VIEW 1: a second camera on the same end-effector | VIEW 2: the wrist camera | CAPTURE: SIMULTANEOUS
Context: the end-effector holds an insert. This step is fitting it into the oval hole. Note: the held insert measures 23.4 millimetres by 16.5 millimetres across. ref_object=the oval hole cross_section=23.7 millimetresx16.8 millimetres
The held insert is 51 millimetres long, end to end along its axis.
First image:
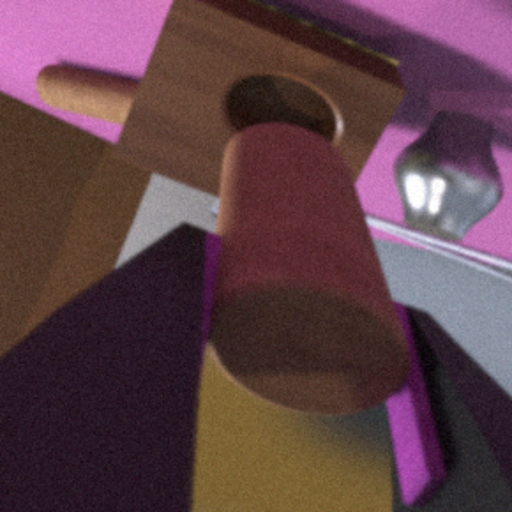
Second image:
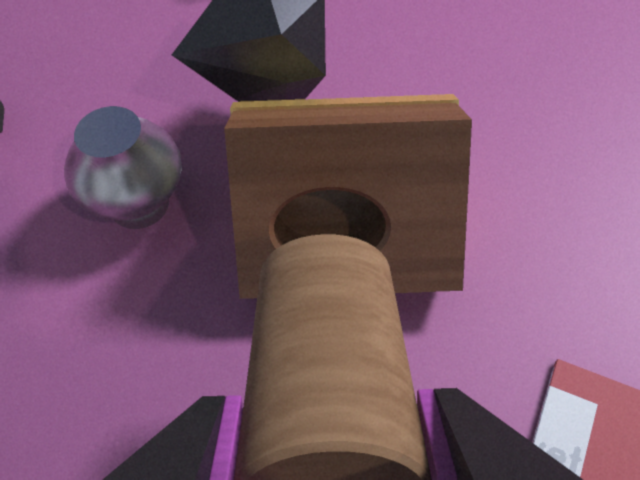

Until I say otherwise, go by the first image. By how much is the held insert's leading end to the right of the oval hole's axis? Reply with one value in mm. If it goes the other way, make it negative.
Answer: 1.3
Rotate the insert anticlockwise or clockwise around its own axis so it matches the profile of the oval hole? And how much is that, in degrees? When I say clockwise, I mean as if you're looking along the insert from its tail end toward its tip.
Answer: 0.0°
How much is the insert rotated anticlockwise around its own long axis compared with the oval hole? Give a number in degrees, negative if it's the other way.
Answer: 0.0
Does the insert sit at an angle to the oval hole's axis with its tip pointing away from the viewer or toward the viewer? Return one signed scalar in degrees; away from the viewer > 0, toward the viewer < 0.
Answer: 4.9
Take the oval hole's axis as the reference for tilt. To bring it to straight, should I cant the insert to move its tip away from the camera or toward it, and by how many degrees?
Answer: Tip toward the camera, 4.9°
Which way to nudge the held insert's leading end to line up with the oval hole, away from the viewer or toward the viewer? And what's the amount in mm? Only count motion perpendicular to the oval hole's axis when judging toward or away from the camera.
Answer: 0.6 mm toward
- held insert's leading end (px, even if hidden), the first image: (288, 169)
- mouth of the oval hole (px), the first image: (281, 118)
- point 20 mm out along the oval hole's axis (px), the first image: (281, 164)
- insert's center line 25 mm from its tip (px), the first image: (296, 238)
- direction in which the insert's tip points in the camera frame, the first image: [-0.05, -0.31, 0.95]
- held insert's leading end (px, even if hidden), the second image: (325, 272)
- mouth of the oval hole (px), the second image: (330, 229)
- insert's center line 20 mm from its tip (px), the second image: (327, 338)
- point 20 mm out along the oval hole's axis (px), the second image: (332, 270)
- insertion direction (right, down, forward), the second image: [-0.01, -0.39, 0.92]
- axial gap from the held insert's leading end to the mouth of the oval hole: 20.9 mm
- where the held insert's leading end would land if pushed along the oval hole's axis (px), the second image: (323, 229)
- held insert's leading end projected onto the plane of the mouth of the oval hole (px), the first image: (288, 120)
